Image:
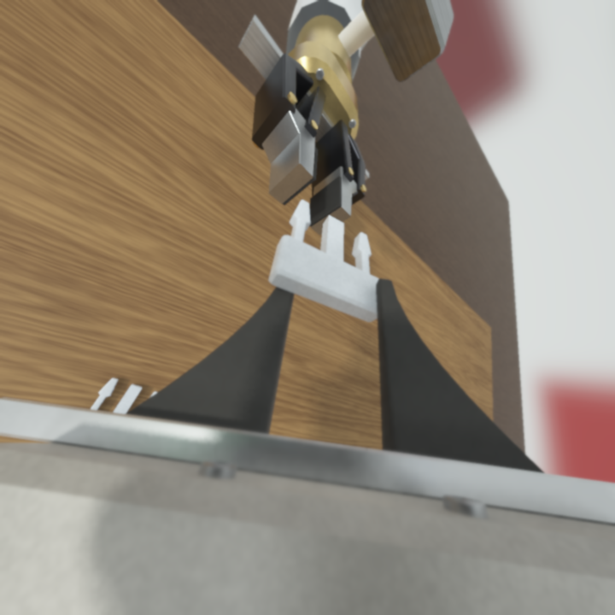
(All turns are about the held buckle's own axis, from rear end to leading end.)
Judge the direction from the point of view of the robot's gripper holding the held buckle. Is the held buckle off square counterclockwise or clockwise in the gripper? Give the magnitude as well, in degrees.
clockwise, 25°
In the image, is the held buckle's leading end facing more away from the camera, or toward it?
away
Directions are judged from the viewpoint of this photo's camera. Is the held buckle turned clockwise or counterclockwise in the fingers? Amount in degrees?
clockwise, 25°
